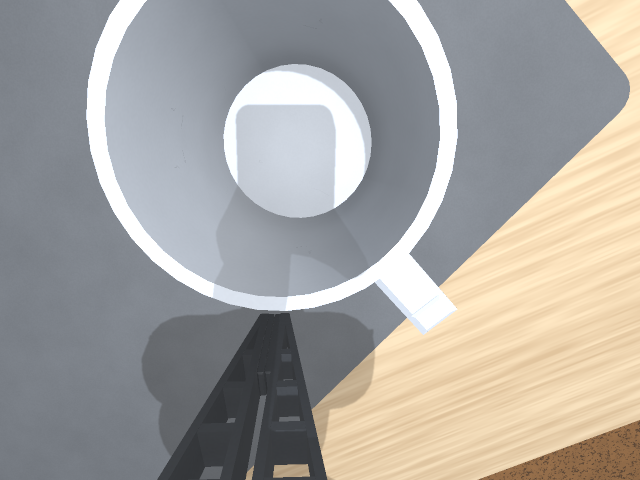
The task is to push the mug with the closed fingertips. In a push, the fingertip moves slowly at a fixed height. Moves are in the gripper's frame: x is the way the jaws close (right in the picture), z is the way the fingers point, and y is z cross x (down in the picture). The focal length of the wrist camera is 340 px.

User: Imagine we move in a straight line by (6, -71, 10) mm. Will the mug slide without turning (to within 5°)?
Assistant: No

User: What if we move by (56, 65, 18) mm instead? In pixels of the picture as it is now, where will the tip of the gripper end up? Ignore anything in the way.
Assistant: (397, 404)

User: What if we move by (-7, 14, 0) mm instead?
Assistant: (262, 352)

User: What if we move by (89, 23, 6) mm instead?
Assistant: (484, 353)
